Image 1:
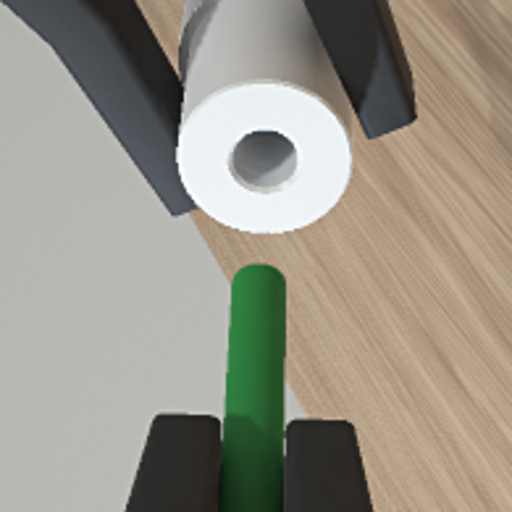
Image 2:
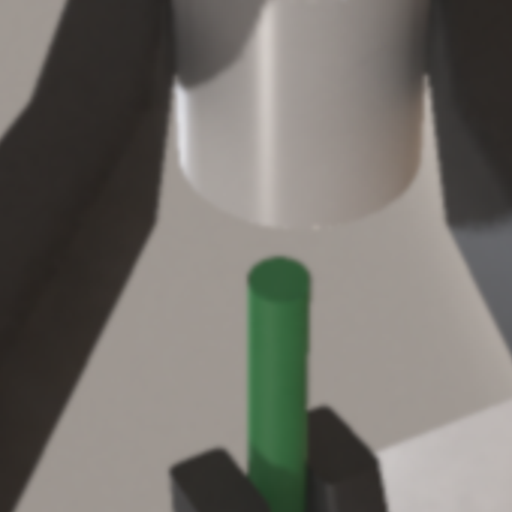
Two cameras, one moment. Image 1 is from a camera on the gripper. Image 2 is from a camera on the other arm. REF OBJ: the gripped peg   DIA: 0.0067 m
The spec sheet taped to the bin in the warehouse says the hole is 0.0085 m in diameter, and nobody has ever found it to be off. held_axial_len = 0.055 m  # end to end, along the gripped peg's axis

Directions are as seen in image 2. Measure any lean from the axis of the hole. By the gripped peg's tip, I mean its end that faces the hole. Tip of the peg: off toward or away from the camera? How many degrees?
Toward, 2°
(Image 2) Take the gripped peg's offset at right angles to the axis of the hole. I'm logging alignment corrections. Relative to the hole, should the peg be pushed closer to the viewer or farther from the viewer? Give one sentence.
It should be pushed closer to the viewer.
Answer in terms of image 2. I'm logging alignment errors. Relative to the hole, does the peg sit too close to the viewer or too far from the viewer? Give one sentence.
It sits too far from the viewer.
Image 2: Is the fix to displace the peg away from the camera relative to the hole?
No
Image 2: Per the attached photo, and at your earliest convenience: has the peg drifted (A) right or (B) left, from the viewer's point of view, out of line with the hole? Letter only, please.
B
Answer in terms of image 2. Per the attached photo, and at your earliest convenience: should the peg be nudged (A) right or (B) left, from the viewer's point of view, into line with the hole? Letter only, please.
A
